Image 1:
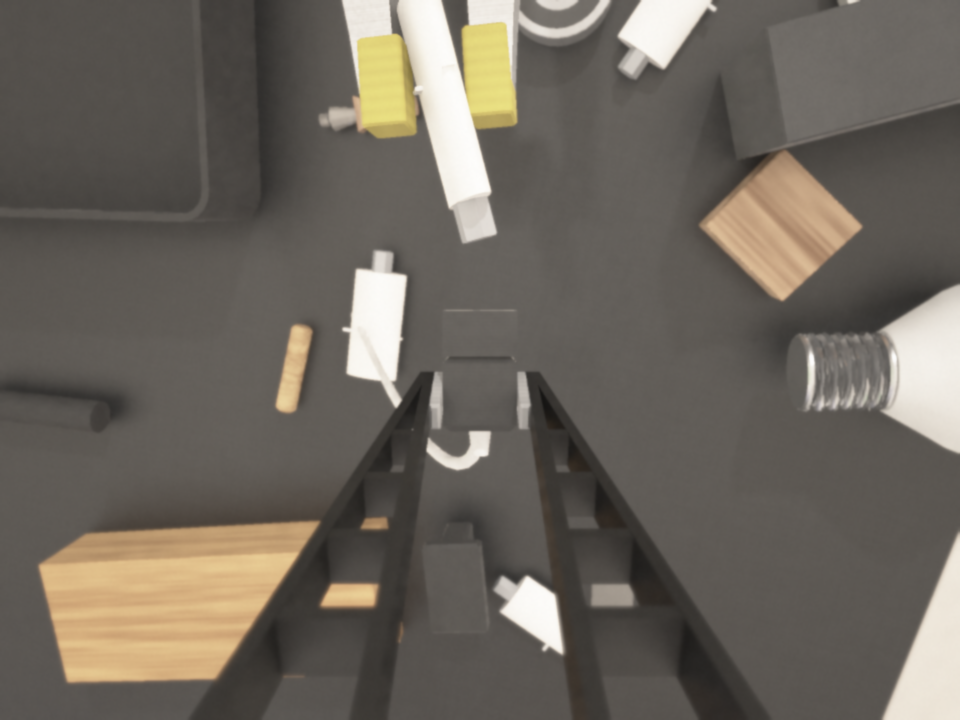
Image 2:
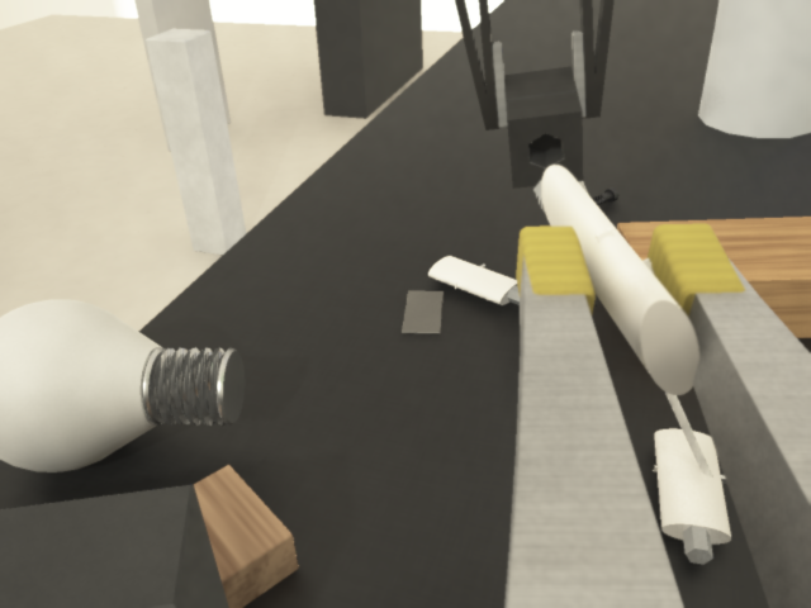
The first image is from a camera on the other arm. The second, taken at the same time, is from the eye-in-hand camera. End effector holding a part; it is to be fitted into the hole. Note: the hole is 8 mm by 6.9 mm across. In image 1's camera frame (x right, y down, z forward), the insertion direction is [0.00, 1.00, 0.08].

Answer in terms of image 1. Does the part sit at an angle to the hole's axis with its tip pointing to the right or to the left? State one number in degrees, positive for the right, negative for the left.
+15
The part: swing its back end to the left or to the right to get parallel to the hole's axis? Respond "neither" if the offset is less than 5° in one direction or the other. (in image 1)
Right
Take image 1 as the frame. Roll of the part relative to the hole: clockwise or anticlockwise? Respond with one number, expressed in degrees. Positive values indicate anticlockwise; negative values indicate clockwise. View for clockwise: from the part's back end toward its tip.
+15
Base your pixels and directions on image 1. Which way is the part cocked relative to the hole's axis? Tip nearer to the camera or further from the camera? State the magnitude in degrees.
Further, 2°
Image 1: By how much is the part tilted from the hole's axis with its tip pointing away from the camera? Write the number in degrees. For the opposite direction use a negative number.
+2
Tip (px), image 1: (479, 238)
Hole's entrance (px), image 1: (479, 310)
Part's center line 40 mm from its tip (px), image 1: (427, 41)
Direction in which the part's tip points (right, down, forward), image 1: [0.26, 0.96, 0.11]
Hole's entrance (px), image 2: (546, 151)
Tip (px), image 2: (551, 188)
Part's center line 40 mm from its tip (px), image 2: (644, 314)
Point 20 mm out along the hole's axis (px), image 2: (553, 204)
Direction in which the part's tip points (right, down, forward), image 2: [-0.17, -0.58, 0.80]
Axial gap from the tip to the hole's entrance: 14.6 mm
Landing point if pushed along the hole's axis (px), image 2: (546, 151)
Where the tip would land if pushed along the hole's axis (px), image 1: (479, 310)
